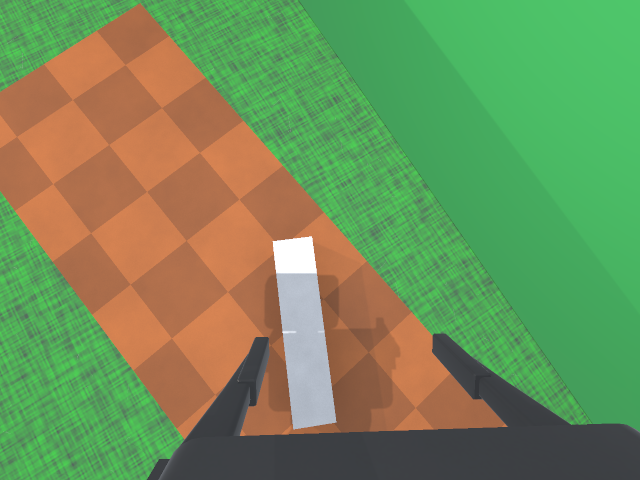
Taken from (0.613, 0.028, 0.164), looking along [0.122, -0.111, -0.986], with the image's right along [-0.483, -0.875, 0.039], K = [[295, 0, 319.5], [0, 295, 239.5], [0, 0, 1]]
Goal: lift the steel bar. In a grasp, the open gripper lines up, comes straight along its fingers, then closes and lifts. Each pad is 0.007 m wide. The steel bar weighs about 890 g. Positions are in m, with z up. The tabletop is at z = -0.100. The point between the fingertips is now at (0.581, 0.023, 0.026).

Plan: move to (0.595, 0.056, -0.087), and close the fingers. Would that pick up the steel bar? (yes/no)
yes

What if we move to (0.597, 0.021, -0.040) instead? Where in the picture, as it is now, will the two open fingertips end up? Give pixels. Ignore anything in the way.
(273, 304) and (382, 303)

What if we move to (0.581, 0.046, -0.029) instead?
(247, 348) and (365, 345)

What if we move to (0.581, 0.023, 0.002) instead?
(275, 337) and (413, 335)
